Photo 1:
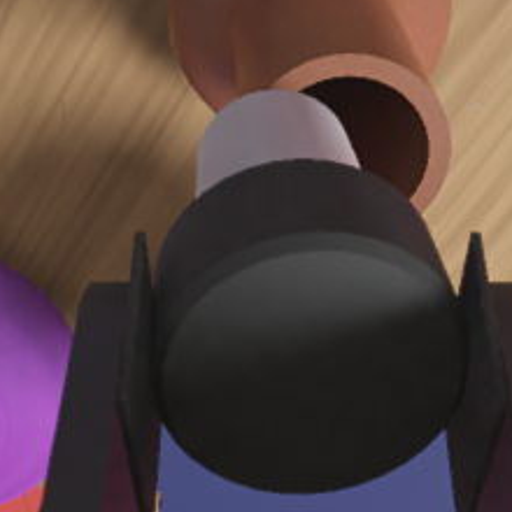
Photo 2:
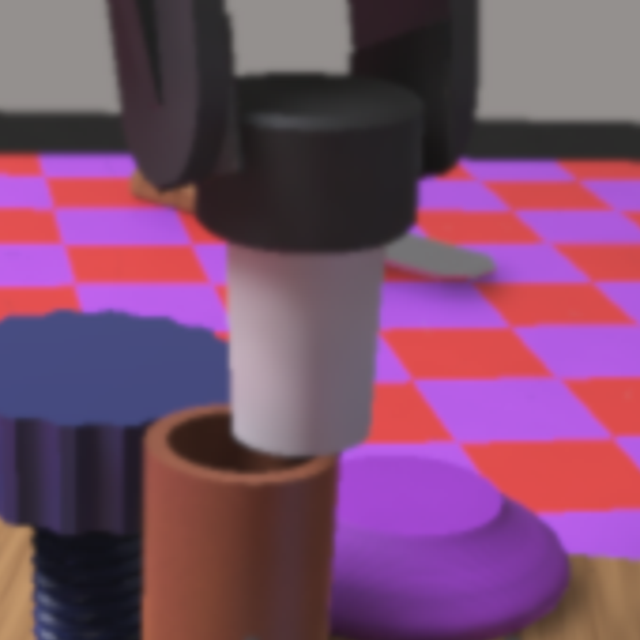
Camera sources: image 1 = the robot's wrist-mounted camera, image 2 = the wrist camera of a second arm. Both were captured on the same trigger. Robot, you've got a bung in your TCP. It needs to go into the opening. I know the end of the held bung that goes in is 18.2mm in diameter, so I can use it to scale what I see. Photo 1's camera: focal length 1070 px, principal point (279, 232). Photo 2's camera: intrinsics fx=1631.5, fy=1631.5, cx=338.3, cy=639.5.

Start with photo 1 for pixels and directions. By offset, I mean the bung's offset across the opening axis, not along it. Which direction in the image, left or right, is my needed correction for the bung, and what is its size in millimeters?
Right, 7.9 mm

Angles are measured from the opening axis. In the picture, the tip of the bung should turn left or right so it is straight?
right
